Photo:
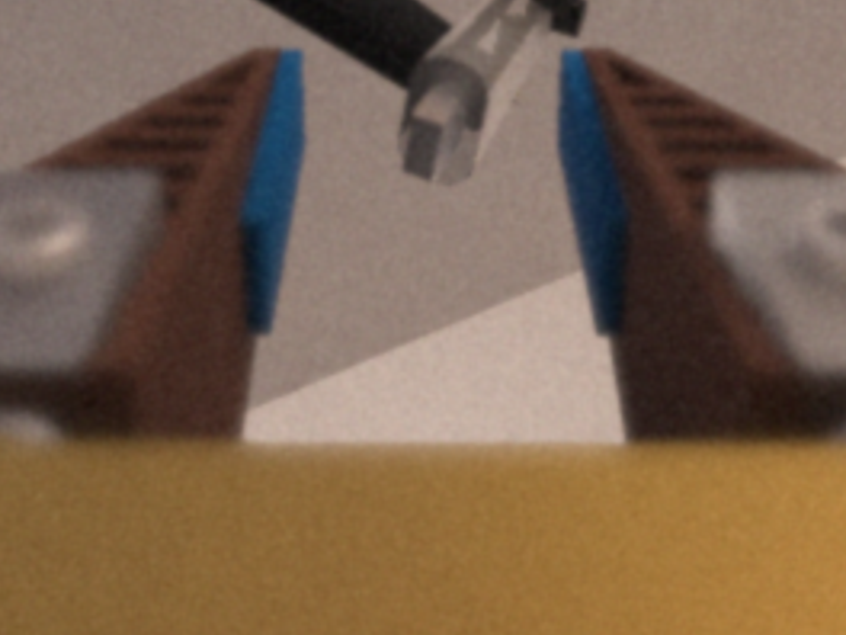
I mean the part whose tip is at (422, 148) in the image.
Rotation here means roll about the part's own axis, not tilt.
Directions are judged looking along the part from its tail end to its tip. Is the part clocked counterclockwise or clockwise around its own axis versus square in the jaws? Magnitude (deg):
Clockwise, 20 degrees

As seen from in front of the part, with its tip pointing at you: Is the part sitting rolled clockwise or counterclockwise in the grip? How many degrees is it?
Counterclockwise, 20 degrees

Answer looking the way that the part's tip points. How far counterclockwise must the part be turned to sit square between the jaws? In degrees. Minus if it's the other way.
20

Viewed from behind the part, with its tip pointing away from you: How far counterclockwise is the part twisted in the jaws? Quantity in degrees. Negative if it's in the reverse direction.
-20
